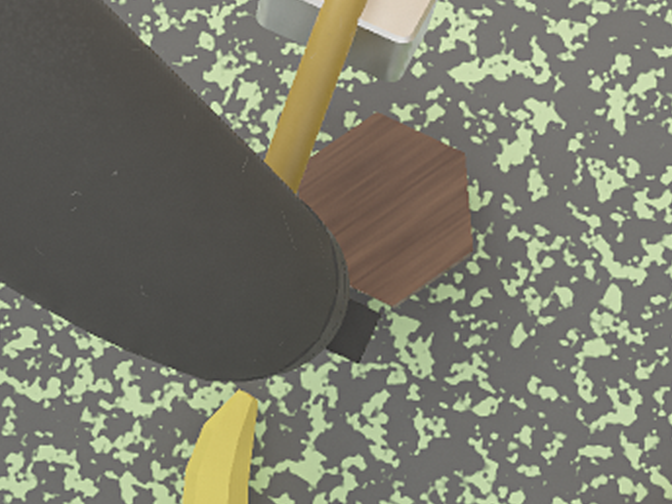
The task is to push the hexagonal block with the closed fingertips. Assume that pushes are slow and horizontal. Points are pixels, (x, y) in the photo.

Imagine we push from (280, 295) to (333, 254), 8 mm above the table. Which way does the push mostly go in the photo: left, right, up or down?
right

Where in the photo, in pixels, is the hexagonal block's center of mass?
(385, 212)

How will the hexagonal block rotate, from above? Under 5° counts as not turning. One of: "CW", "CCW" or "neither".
neither
